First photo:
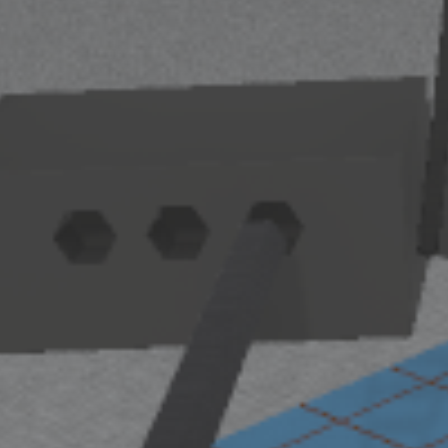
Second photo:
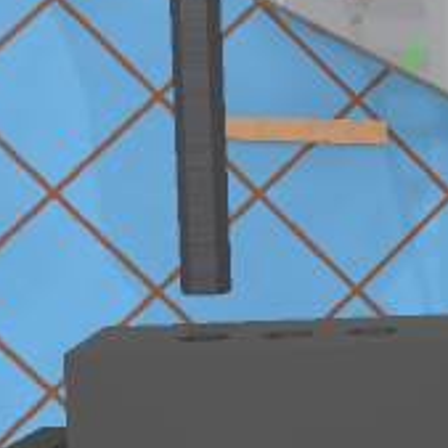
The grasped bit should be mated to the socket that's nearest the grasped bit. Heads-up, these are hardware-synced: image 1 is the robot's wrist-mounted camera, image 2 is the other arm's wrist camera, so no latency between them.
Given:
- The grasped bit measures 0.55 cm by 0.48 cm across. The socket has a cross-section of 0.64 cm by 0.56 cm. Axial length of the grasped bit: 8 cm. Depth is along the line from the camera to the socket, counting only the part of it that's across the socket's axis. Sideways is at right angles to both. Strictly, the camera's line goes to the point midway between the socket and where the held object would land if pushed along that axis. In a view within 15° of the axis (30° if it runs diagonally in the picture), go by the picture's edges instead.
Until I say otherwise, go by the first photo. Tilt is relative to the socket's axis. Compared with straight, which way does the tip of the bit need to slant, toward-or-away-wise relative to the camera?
Away from the camera

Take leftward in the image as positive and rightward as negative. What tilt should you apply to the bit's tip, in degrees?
-2°
